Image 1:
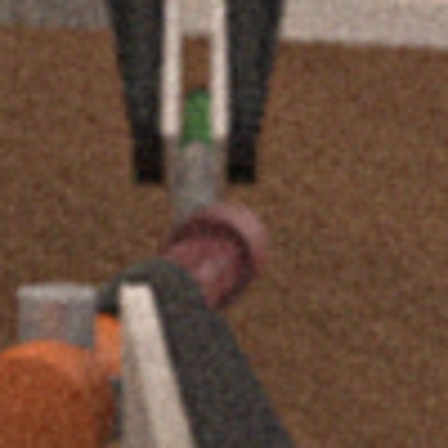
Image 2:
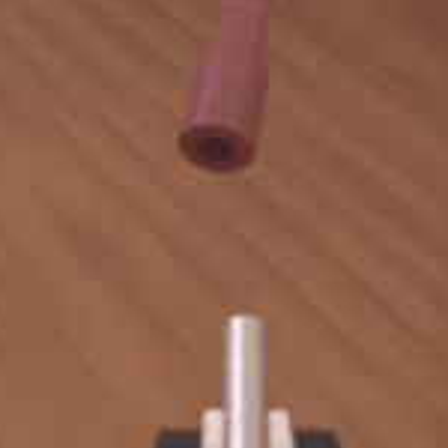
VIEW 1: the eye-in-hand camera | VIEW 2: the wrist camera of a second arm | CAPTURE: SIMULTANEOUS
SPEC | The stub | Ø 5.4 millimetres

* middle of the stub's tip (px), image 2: [244, 326]
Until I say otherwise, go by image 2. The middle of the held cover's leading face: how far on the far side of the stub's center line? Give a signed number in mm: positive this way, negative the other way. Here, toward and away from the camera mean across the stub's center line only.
-2.3
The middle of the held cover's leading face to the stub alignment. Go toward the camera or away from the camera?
away
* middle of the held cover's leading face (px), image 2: [215, 150]
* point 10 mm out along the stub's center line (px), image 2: [244, 266]
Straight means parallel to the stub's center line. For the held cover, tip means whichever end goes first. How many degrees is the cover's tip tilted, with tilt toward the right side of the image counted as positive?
-9°
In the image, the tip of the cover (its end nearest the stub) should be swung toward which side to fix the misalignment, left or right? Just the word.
right
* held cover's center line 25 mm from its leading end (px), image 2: [243, 23]
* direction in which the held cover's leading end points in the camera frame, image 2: [-0.15, 0.86, -0.49]
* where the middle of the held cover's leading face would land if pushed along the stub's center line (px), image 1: [222, 206]
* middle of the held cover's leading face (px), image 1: [224, 246]
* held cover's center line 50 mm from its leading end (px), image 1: [150, 314]
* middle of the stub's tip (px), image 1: [193, 222]
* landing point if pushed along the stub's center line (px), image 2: [213, 317]
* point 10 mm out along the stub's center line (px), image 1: [193, 235]
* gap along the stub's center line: 29.1 mm
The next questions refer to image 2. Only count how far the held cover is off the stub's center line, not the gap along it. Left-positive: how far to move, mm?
-4.2 mm
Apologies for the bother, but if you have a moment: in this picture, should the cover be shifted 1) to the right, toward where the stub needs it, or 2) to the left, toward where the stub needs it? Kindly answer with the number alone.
1
